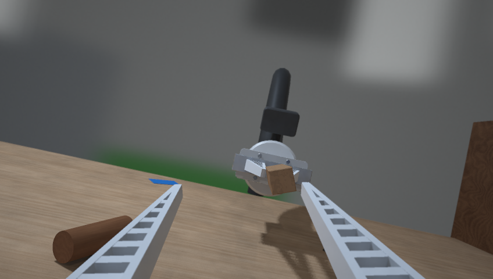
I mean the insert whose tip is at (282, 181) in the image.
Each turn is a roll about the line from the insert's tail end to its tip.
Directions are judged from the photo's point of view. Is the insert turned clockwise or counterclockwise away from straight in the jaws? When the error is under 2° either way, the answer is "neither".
Counterclockwise
